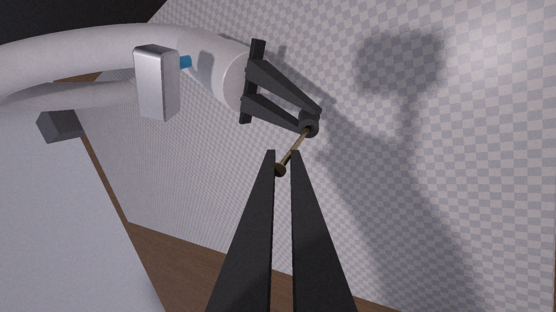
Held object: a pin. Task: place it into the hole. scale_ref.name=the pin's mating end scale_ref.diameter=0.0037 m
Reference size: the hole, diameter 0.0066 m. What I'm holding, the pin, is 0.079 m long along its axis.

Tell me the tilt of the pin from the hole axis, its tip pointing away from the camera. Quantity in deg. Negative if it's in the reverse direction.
7
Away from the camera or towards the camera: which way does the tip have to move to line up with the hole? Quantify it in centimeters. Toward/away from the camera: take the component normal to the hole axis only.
Away, 0.51 cm
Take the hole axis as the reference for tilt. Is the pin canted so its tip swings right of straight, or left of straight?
Right
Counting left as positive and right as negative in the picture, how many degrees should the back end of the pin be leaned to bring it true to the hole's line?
-11°
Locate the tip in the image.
[308, 128]
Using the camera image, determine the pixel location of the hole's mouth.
[308, 128]
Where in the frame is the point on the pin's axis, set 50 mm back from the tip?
[292, 149]
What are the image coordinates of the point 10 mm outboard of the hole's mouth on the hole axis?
[308, 133]
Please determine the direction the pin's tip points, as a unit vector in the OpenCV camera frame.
[0.30, -0.39, 0.87]
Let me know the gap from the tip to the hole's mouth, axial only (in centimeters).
1.08 cm
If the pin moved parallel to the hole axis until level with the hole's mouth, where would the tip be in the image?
[308, 123]
